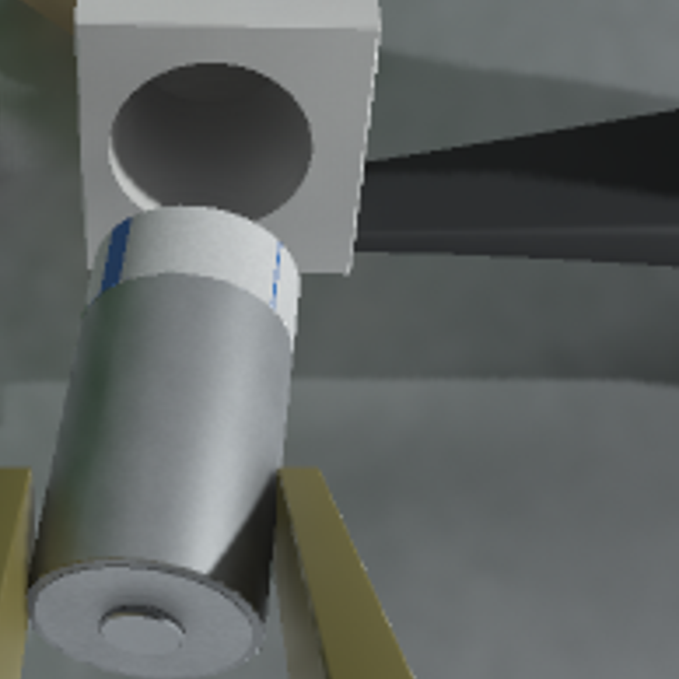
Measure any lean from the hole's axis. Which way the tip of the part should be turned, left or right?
It should be turned to the left.
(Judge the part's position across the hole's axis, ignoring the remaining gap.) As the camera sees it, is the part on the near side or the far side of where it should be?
the far side
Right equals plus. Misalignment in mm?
-1.6 mm
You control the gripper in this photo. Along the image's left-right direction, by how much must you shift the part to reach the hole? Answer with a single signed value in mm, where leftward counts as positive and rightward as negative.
-1.6 mm
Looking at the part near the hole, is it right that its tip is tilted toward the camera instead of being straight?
Yes
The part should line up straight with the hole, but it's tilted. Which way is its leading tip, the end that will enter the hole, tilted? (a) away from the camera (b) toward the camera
b
